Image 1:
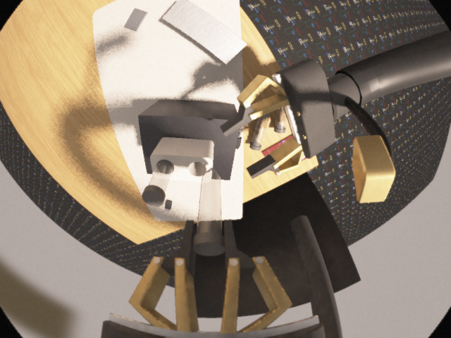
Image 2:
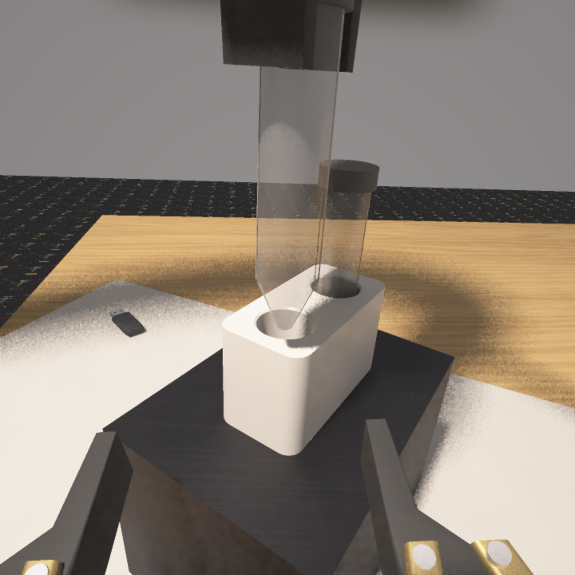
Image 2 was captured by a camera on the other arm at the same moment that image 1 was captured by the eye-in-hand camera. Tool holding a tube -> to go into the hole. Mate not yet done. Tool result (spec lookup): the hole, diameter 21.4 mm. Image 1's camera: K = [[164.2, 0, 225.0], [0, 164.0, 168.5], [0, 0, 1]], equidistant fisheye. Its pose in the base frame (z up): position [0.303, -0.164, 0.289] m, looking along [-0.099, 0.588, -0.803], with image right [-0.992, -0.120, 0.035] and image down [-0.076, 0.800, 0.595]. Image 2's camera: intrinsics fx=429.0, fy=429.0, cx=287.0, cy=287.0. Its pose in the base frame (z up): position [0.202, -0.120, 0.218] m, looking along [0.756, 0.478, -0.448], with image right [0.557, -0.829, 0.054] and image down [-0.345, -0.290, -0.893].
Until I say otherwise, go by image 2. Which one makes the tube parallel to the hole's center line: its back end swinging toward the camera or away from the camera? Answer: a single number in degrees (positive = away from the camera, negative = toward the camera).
+0.3
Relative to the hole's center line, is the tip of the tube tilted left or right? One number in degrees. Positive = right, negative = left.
+0.1
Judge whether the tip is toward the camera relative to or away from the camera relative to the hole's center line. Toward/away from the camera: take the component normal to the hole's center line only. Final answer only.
Toward
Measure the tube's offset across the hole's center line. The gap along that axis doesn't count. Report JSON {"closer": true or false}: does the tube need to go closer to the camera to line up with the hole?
{"closer": false}
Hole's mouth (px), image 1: (197, 169)
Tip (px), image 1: (211, 169)
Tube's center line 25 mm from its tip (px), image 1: (210, 184)
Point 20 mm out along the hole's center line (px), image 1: (195, 181)
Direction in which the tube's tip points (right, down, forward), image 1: [-0.04, -0.60, 0.80]
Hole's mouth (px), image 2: (285, 321)
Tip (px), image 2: (284, 326)
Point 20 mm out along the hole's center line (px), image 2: (288, 272)
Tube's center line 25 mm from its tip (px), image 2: (288, 252)
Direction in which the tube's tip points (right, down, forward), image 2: [-0.05, 0.89, 0.45]
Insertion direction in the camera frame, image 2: [-0.05, 0.89, 0.45]
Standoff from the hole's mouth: 10.2 mm
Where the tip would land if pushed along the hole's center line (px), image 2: (283, 352)
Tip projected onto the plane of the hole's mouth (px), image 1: (211, 163)
